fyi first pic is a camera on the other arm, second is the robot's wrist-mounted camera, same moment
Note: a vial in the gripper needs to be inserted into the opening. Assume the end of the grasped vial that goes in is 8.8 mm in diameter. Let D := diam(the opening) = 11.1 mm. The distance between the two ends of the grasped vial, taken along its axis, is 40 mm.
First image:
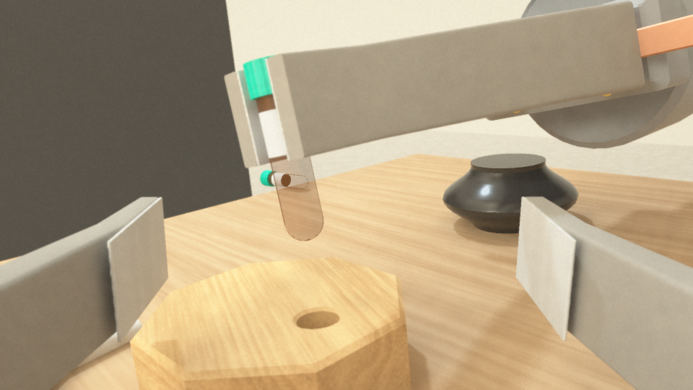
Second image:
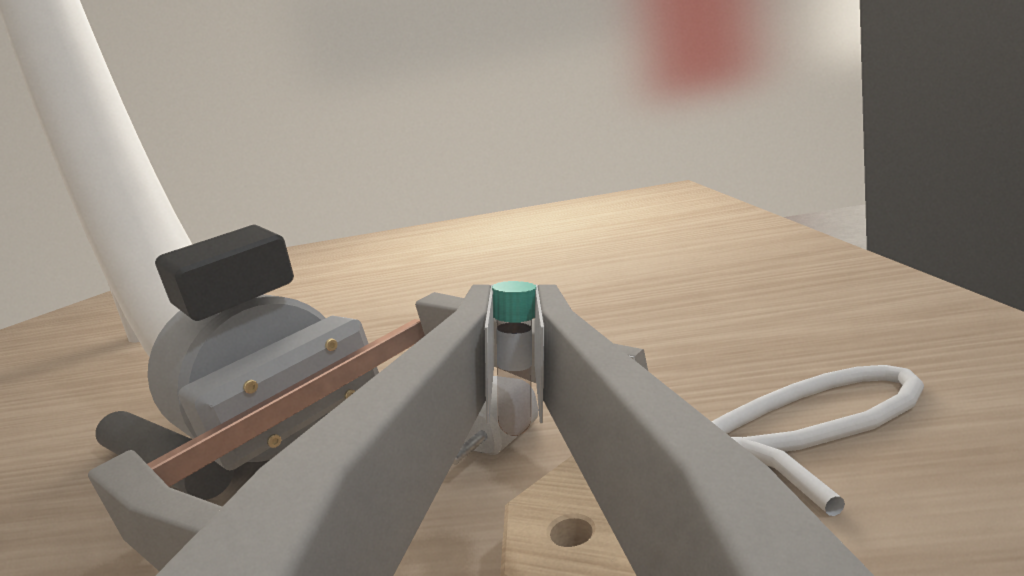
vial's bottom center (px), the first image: (308,239)
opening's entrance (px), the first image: (317,317)
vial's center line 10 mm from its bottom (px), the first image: (298,195)
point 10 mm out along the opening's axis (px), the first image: (313,280)
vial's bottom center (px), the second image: (514,433)
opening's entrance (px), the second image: (570,529)
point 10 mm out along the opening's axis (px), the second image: (564,495)
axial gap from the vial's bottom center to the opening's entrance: 25 mm
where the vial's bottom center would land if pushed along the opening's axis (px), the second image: (530,514)
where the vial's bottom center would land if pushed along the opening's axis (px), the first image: (319,342)

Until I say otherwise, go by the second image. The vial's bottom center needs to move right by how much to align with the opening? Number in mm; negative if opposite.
10

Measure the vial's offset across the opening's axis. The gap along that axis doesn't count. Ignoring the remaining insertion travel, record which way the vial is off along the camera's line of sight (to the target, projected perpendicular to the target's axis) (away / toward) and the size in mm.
Away, 9 mm

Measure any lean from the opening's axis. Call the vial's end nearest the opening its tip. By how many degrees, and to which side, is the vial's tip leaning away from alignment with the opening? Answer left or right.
10 degrees, left

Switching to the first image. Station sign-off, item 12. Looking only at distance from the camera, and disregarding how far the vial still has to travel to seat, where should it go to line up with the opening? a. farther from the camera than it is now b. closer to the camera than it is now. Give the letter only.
a

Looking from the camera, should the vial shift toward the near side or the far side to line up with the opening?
Far side
